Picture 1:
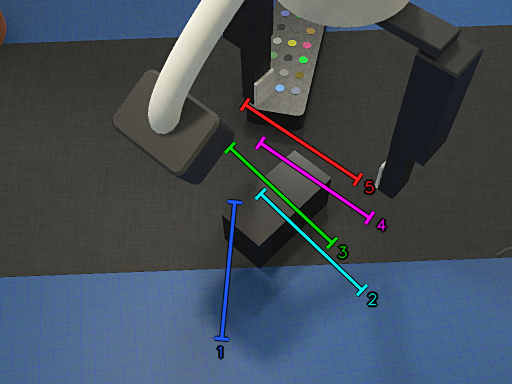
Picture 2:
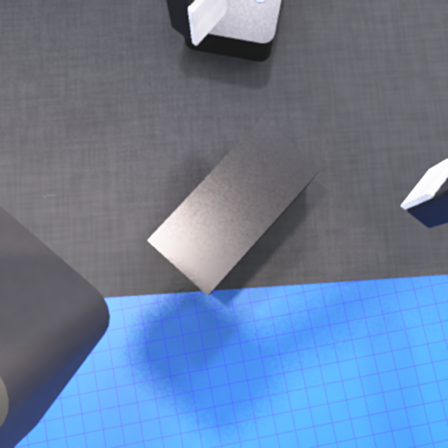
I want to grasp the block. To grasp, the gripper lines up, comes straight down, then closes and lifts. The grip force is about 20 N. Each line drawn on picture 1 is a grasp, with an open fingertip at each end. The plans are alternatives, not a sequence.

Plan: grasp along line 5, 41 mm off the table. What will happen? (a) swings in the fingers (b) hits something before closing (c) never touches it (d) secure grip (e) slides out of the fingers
c

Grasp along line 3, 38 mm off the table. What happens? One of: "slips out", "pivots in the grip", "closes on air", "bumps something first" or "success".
closes on air
